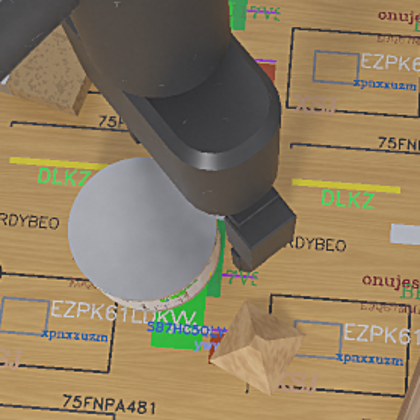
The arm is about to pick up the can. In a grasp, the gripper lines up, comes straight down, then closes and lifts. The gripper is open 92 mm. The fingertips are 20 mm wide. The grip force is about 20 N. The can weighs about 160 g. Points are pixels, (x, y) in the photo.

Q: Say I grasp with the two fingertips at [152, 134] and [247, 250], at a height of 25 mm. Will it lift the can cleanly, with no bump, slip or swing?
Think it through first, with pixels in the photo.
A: Way in: clear.
The fingers overlap it by 10 mm from their tips.
They meet a corner or a slope.
That's too steep for friction to hold.
Answer: No.
